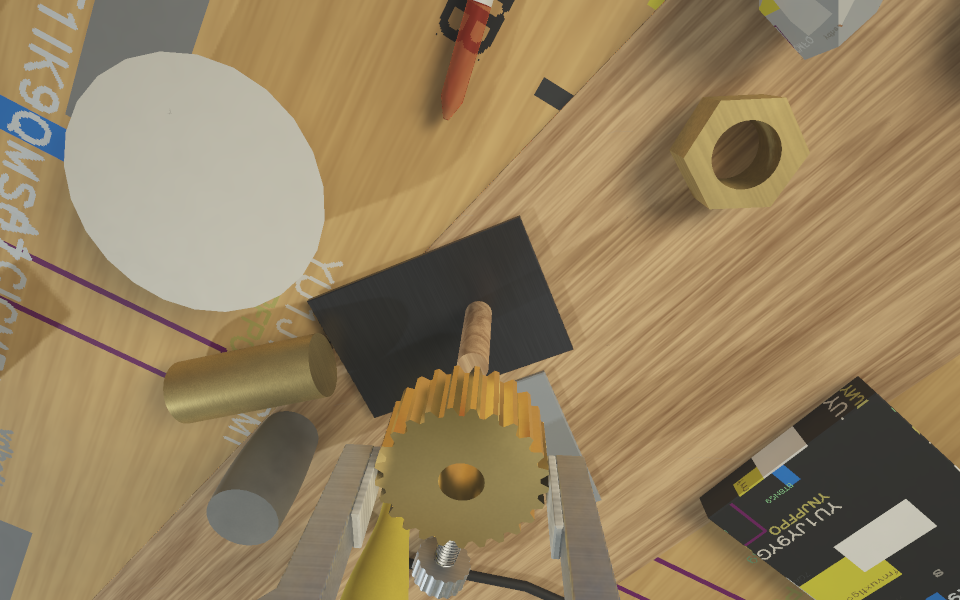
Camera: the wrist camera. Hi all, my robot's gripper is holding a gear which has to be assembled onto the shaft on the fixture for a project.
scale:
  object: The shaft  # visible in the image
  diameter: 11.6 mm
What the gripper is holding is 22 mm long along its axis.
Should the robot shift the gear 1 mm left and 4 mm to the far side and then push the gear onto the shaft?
Not yet. That move goes the wrong way. Shift the gear 1 mm left and 4 mm to the near side. Then slide it straight on.
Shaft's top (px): (472, 367)
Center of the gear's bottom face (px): (466, 433)
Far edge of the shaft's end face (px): (471, 380)
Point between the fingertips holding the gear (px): (463, 465)
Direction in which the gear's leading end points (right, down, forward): [0.04, -0.39, 0.92]
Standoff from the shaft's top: 34 mm
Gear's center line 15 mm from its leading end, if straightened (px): (463, 465)
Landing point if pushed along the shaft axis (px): (472, 376)
